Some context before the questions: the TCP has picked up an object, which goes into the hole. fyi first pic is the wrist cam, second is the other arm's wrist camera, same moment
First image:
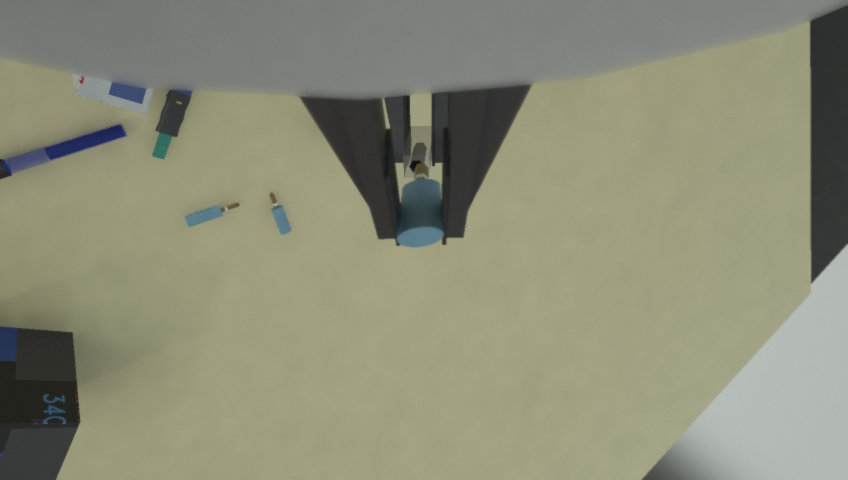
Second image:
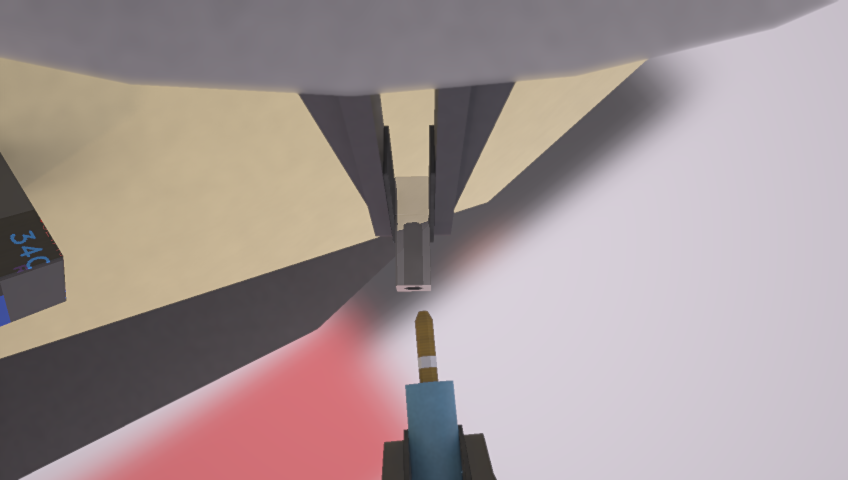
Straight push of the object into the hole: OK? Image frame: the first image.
No. Tilt the object's tail end 3° to the left and 3° further from the camera, pivoting on its tip. Twist it 8° clockwise, as seen from its tail end. Move the object 1.4 mm to the left and 2.6 mm further from the camera. Then slide it straight in.
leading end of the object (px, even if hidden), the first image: (421, 166)
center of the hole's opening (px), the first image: (416, 166)
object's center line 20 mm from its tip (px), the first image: (420, 198)
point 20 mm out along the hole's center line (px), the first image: (409, 199)
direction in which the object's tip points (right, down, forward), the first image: [0.00, -0.49, 0.87]
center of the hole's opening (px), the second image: (413, 288)
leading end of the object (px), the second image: (422, 311)
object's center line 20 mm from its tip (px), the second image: (431, 415)
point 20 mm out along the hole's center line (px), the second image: (415, 387)
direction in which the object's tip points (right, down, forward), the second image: [-0.08, -0.95, 0.31]
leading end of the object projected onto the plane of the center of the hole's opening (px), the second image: (422, 286)
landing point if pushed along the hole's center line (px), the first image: (422, 158)
